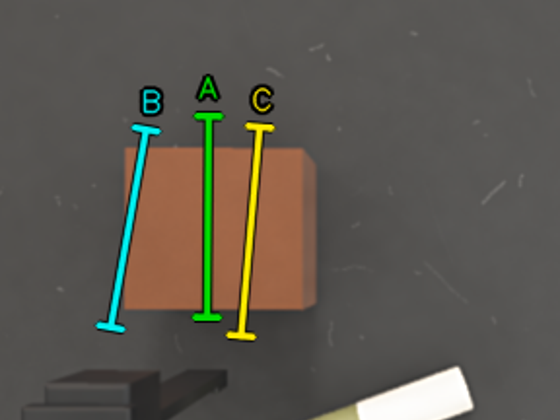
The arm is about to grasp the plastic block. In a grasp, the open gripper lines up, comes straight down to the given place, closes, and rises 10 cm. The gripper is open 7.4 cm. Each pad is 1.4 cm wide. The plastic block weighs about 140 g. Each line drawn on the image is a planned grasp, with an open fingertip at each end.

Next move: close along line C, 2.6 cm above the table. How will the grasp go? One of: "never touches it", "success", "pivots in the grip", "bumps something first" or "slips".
success
